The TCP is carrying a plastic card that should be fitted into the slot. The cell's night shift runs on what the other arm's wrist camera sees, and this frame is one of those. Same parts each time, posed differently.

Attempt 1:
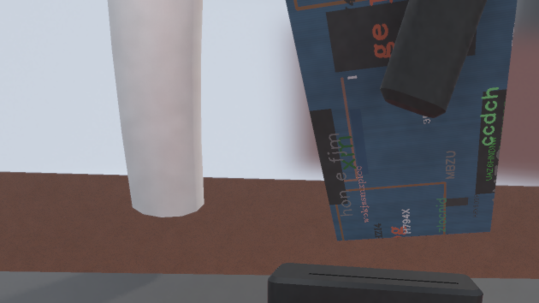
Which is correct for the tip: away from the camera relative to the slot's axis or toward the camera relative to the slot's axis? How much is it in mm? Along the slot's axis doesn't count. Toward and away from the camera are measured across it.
Away, 1 mm

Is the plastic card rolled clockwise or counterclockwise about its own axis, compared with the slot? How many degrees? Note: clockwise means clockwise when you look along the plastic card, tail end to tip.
Clockwise, 3 degrees

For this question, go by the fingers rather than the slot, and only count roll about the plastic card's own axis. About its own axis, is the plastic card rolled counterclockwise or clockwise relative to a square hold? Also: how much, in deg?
Clockwise, 7 degrees

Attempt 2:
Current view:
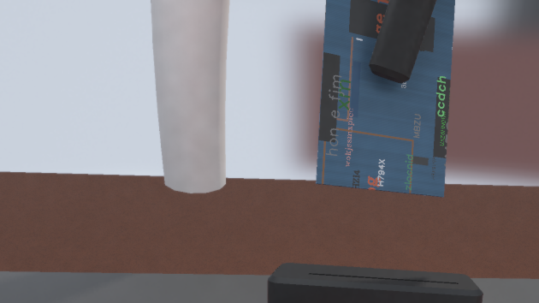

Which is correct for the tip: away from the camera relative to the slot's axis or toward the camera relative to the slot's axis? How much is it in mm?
Away, 17 mm

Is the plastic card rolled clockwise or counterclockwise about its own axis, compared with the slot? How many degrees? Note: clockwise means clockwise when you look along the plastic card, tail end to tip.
Counterclockwise, 20 degrees

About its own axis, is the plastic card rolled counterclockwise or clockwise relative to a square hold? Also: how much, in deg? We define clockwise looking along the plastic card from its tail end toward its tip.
Counterclockwise, 20 degrees

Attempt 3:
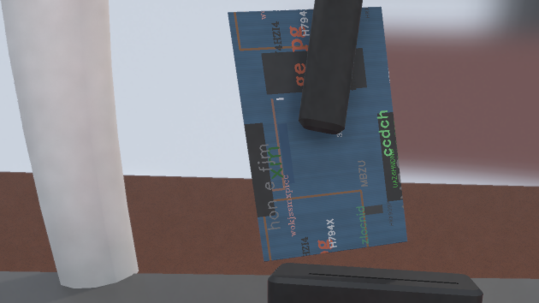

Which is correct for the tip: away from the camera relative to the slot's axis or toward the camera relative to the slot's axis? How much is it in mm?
Away, 4 mm

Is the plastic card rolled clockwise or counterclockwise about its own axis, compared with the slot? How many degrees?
Counterclockwise, 13 degrees

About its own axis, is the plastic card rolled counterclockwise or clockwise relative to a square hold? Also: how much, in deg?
0 degrees

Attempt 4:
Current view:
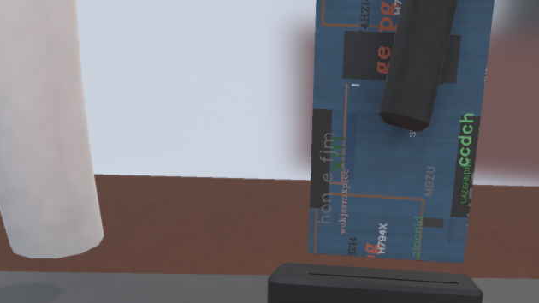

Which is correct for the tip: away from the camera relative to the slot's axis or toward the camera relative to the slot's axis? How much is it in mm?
Toward, 4 mm

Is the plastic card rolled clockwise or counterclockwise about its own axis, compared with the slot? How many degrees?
Clockwise, 1 degree

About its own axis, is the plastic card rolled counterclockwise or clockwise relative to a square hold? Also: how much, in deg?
Clockwise, 20 degrees

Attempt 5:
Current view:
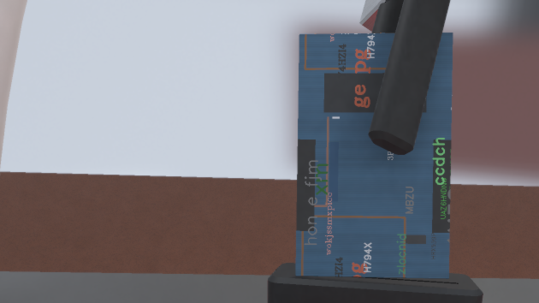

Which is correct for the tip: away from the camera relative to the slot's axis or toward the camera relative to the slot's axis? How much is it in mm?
Toward, 5 mm

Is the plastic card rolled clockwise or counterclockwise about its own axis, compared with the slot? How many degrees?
Clockwise, 1 degree

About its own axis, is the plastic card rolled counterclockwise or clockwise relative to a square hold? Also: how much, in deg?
Clockwise, 31 degrees

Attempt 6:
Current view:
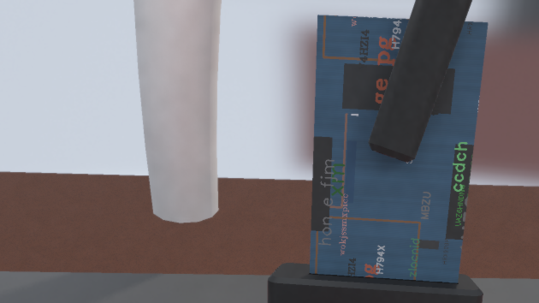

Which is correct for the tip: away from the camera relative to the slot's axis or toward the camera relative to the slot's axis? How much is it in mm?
0 mm

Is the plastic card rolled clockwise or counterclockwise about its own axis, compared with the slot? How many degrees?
0 degrees

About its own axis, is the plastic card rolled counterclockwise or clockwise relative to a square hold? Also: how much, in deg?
0 degrees

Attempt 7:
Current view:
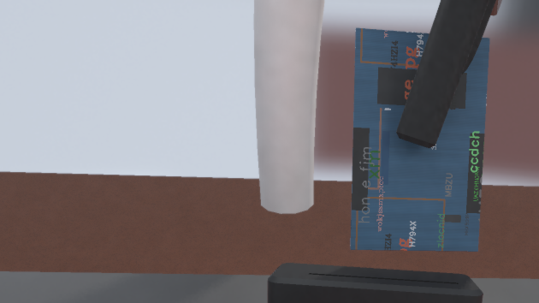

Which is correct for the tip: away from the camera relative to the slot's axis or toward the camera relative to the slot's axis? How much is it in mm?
Away, 22 mm

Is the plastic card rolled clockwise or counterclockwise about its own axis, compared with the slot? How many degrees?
Counterclockwise, 8 degrees

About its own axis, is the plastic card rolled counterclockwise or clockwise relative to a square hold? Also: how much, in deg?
Counterclockwise, 24 degrees
